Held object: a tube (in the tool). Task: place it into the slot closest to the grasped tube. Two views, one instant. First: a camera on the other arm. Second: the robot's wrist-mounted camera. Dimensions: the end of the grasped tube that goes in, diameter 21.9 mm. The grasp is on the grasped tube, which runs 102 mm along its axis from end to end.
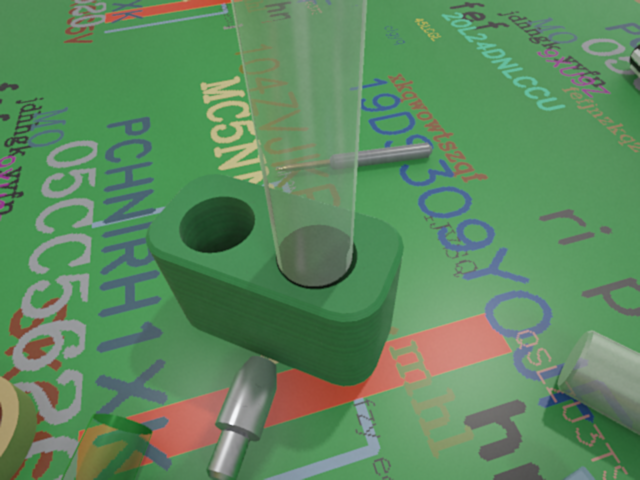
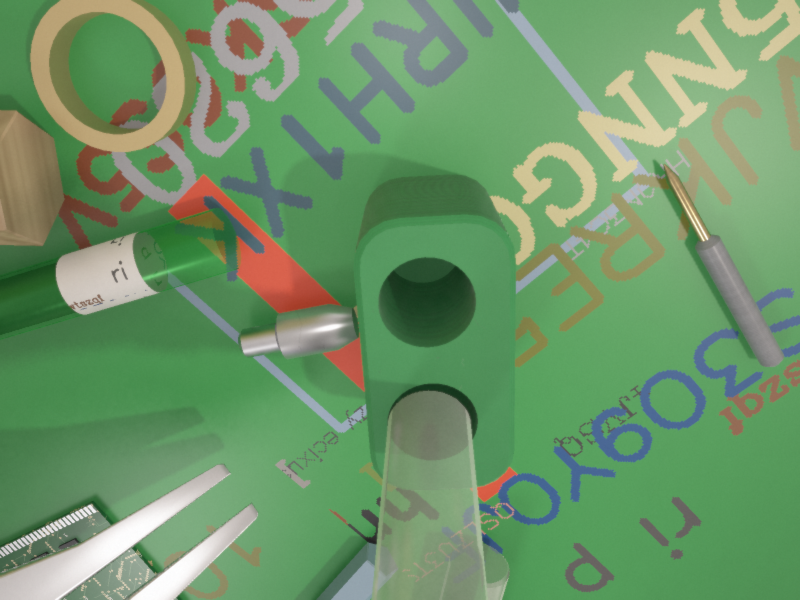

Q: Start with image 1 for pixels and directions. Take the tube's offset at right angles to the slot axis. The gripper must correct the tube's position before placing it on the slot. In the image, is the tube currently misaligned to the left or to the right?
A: To the left
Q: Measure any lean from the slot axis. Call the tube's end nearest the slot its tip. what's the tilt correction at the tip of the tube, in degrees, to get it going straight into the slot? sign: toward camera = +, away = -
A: +2.7°
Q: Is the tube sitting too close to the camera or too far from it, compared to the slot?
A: Too close
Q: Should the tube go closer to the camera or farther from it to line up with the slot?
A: Farther
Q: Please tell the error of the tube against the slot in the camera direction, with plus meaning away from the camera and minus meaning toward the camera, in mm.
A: -1 mm
